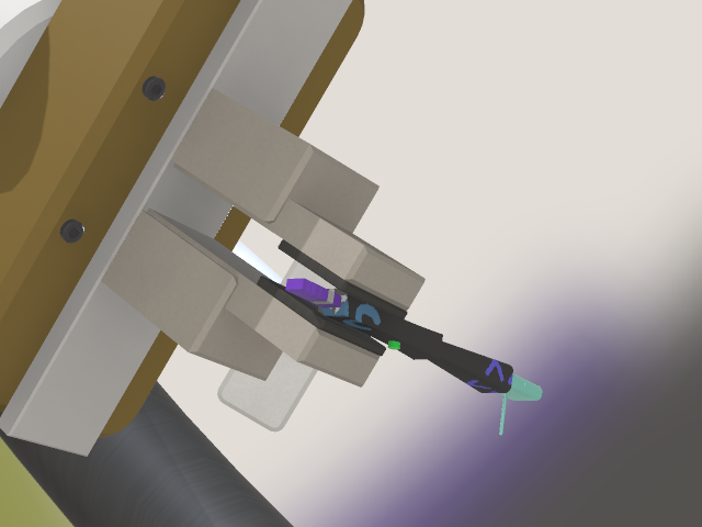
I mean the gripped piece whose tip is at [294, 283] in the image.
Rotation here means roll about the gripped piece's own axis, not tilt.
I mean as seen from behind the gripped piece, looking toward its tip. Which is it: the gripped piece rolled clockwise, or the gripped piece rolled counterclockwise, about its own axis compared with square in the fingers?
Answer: clockwise

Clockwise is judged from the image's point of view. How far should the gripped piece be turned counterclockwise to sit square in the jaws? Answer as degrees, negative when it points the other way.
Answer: -28
